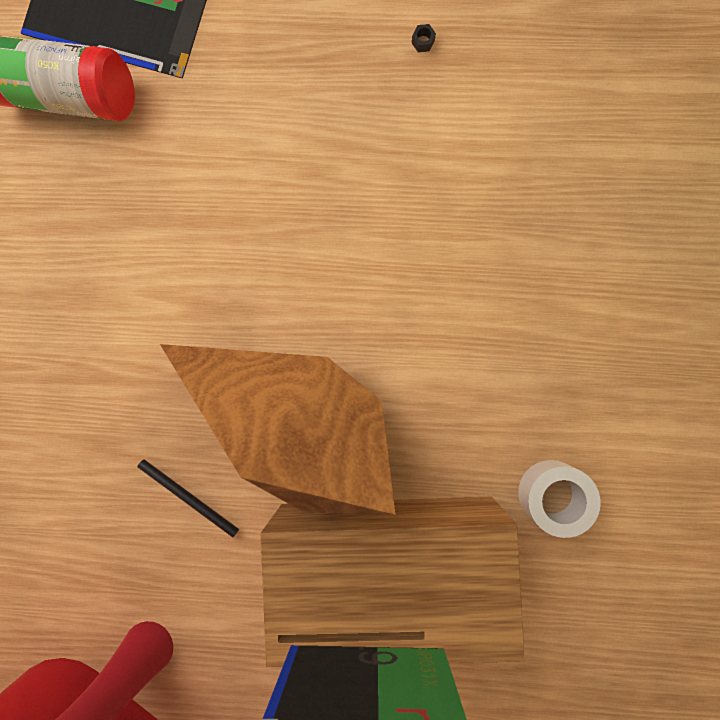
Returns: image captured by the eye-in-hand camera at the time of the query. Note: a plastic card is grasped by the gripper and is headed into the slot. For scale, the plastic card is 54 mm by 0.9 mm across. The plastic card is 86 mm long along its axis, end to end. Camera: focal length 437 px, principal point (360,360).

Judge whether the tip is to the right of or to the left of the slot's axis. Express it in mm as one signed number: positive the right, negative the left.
6

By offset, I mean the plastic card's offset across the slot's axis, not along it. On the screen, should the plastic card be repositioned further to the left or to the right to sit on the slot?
It should be repositioned further to the left.

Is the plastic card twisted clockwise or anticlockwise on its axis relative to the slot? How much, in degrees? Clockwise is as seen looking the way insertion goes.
3 deg clockwise

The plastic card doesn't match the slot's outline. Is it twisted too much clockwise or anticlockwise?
clockwise

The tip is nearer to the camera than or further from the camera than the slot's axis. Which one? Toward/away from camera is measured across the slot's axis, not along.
nearer

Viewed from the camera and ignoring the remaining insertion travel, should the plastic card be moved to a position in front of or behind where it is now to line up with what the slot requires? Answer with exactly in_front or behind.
behind

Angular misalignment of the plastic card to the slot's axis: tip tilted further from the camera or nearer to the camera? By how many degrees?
8 deg further

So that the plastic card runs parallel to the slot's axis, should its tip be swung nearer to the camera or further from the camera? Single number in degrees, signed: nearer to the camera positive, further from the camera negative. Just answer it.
8

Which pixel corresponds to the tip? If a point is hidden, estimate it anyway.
(367,647)

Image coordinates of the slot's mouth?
(350,637)

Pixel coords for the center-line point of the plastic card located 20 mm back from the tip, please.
(365,679)

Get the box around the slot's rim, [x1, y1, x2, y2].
[277, 631, 424, 643]

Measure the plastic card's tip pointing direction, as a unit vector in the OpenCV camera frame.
[0.03, 0.16, 0.99]

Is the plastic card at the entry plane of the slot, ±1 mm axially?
no

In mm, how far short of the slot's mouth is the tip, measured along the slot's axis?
13 mm

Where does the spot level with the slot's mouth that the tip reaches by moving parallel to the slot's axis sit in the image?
(367,627)

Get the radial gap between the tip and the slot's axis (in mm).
8
